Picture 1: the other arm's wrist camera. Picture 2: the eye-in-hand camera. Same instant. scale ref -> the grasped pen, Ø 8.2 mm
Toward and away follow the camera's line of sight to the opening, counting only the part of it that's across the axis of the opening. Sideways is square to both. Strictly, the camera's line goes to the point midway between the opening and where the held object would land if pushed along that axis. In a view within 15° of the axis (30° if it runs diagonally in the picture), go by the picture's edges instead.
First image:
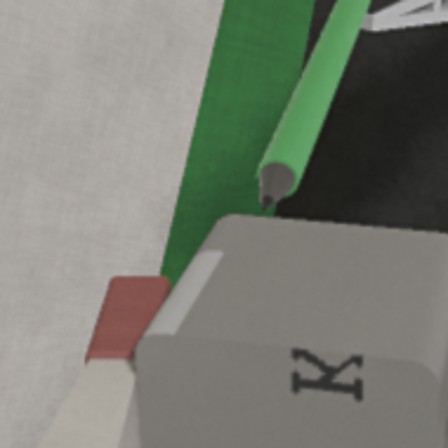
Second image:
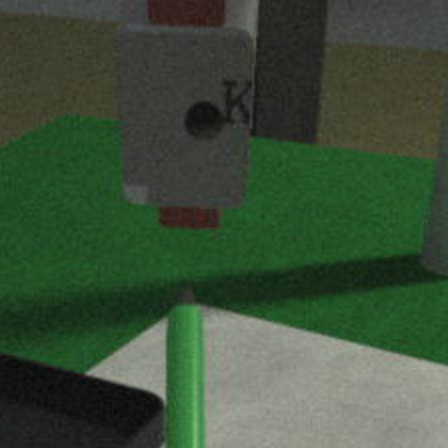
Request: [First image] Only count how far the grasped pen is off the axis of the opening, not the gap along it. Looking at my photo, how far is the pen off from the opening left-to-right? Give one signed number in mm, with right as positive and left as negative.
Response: -17.6 mm
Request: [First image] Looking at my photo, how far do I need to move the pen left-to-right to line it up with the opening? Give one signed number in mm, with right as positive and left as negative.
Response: +17.6 mm
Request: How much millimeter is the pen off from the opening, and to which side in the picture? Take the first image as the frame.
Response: 17.6 mm to the left
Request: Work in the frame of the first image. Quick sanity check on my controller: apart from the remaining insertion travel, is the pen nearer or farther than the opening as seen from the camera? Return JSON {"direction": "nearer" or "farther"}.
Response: {"direction": "farther"}
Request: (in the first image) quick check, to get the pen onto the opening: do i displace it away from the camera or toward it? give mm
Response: toward the camera, 9.8 mm
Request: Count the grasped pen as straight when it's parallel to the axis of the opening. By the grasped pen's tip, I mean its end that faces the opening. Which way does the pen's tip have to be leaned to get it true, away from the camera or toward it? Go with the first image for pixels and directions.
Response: Toward
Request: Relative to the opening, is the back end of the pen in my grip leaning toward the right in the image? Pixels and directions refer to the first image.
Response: No
